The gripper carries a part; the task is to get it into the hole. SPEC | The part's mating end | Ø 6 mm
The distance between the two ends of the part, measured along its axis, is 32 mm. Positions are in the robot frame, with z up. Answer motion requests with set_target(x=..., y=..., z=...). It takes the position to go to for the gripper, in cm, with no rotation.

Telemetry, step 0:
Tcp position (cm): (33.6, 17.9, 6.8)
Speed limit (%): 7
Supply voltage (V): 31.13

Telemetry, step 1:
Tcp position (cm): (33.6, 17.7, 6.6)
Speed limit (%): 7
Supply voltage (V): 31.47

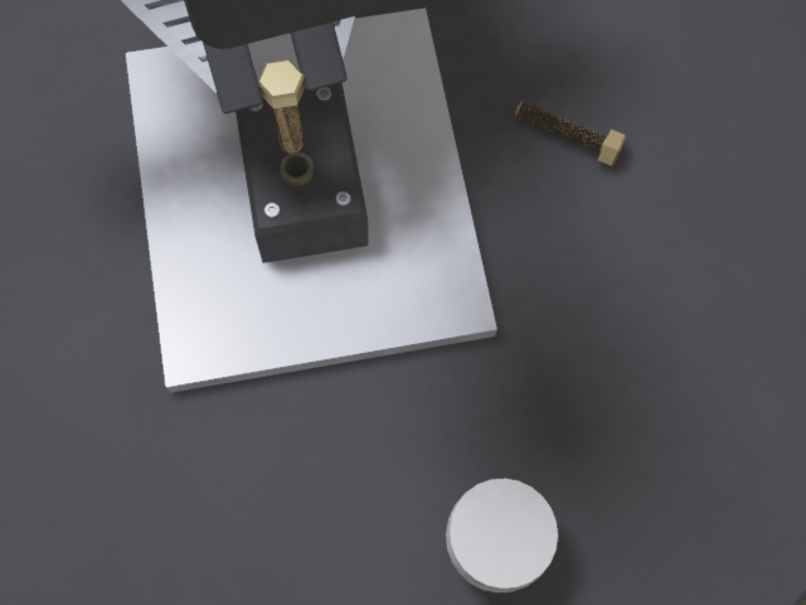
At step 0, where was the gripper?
(33.6, 17.9, 6.8)
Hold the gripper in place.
set_target(x=33.6, y=17.7, z=6.6)
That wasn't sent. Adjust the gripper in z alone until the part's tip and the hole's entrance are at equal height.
set_target(x=33.6, y=17.7, z=5.6)
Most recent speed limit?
7%
